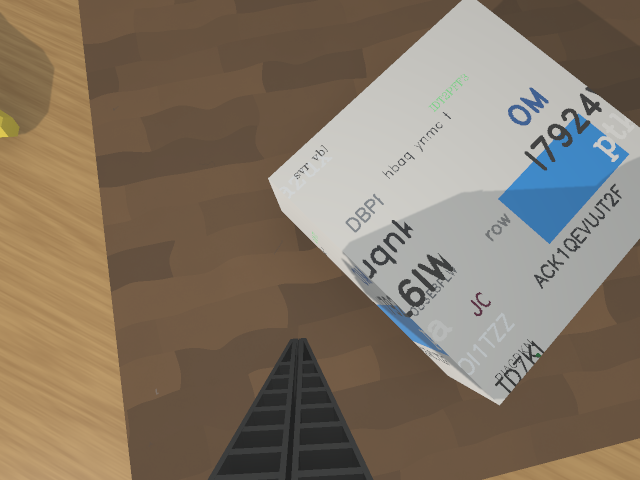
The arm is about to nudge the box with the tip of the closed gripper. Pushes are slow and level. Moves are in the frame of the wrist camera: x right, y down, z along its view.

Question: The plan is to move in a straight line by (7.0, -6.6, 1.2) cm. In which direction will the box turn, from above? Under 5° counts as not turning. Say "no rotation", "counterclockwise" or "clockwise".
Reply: no rotation

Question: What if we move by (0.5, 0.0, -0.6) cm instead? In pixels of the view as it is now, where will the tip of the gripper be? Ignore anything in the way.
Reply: (311, 359)

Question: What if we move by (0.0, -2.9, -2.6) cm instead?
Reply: (295, 297)

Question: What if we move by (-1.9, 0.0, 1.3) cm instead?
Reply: (261, 344)

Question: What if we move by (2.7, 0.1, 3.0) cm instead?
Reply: (354, 337)
